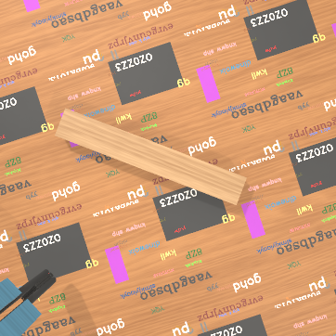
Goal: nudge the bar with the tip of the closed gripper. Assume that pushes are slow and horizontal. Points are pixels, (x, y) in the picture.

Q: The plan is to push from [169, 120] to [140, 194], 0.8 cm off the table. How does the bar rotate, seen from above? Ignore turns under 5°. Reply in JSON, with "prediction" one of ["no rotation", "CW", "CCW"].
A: {"prediction": "CW"}
